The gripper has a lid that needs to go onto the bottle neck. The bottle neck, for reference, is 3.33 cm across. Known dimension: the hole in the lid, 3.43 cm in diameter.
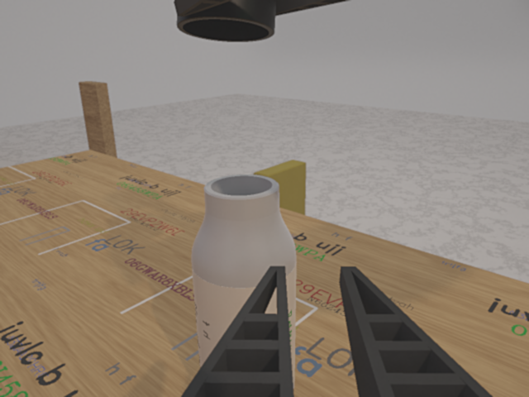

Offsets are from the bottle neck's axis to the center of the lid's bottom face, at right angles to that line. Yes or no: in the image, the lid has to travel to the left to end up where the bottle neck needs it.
No
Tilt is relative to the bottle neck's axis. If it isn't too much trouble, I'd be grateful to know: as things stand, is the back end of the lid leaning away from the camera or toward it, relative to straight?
Away
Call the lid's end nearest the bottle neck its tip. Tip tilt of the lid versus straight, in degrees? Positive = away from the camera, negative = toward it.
-13°
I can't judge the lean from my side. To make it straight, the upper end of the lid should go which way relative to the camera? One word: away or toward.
toward
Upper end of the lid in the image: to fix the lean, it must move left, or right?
left
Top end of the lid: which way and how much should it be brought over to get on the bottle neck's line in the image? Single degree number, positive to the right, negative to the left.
-4°
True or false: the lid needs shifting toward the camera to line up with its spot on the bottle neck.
True
